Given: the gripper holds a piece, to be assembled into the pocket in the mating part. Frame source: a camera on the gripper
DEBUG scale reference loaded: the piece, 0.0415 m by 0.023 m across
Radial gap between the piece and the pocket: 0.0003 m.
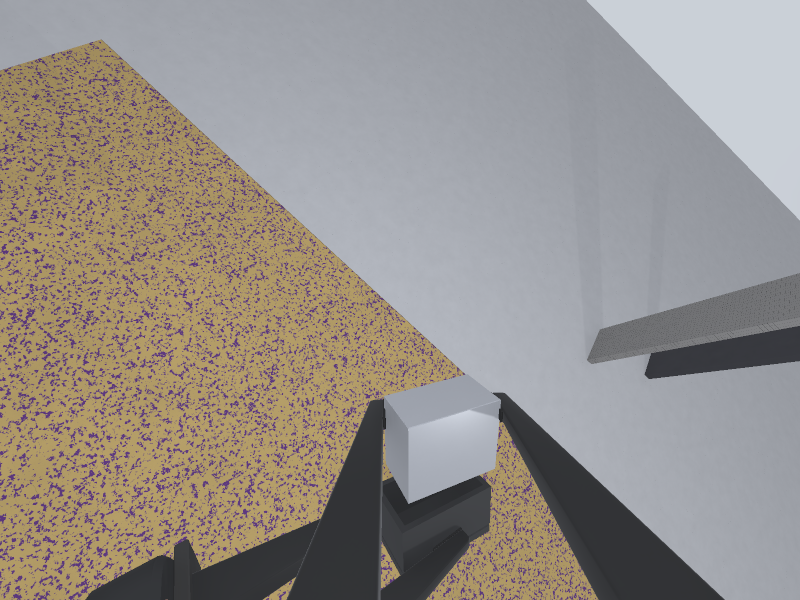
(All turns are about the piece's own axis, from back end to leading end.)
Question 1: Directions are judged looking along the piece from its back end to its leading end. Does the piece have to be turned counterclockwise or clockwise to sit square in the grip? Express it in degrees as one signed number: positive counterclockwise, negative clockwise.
-22
